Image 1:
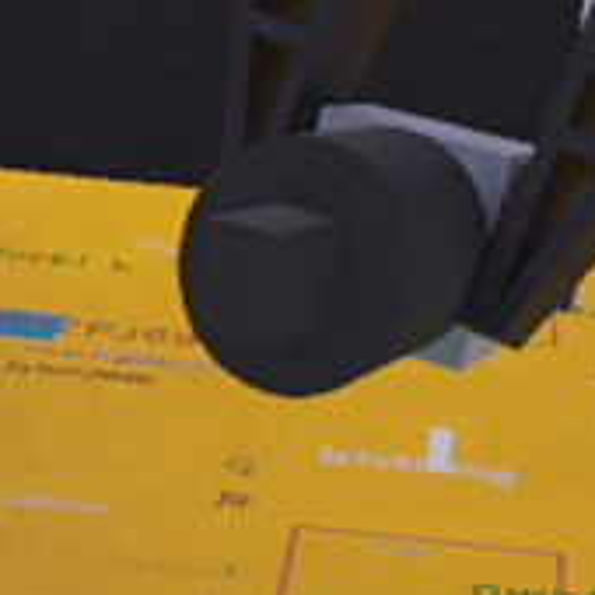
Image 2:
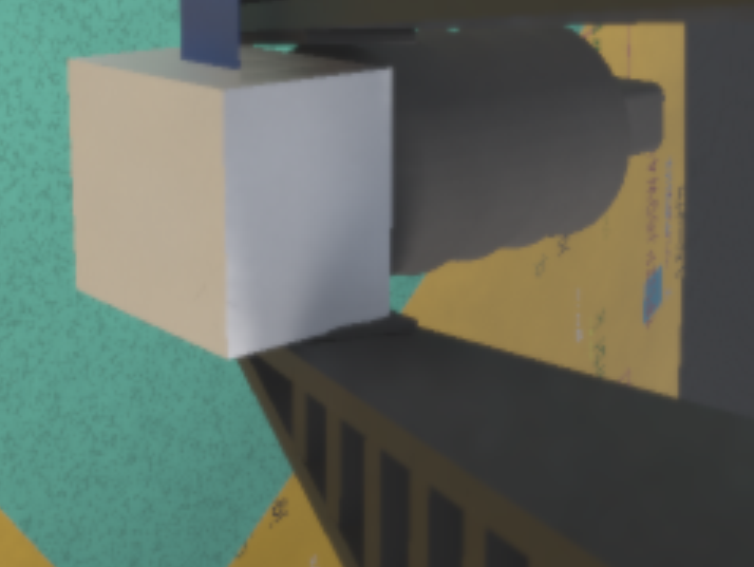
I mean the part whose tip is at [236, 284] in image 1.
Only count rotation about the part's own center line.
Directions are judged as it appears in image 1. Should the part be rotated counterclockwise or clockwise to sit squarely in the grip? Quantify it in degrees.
6° clockwise
